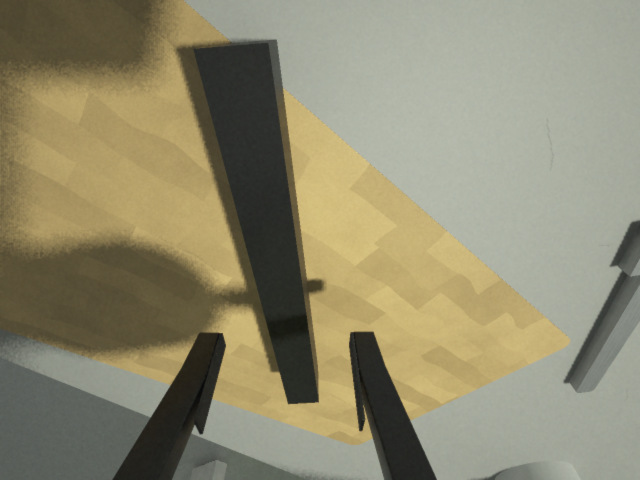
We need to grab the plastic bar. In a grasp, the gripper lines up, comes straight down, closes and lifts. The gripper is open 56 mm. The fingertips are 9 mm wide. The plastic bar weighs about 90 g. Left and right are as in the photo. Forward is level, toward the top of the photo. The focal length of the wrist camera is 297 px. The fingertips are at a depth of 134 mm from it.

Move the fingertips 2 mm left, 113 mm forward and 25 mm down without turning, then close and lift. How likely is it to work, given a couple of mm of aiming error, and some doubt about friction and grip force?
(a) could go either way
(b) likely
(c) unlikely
a
